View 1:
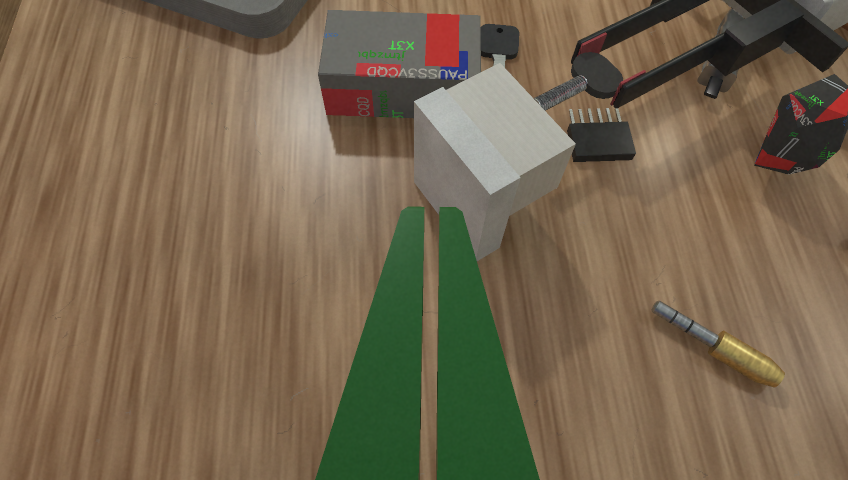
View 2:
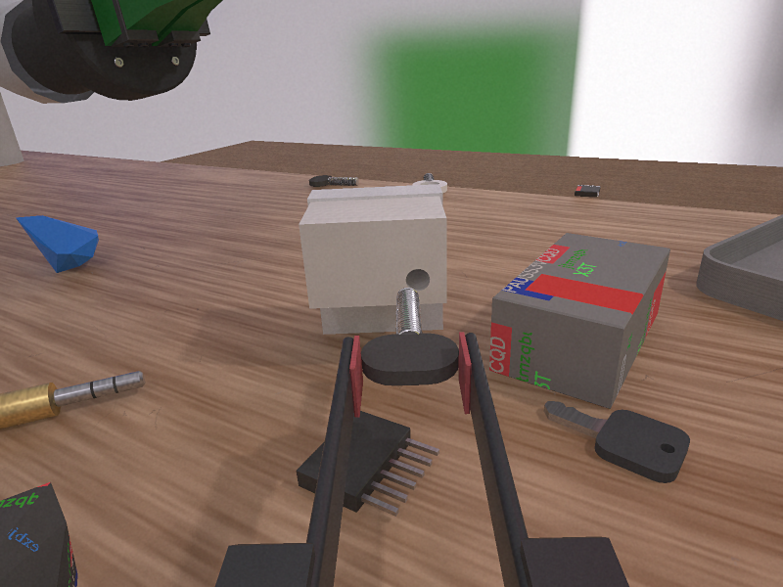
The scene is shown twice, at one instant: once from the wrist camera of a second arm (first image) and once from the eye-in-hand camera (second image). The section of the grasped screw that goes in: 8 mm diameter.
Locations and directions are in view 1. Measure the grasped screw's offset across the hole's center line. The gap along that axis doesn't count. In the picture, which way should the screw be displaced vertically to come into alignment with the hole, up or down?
Up

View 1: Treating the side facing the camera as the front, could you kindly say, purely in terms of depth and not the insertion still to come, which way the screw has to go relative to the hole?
Toward the back

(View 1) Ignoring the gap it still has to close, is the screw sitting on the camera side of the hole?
Yes
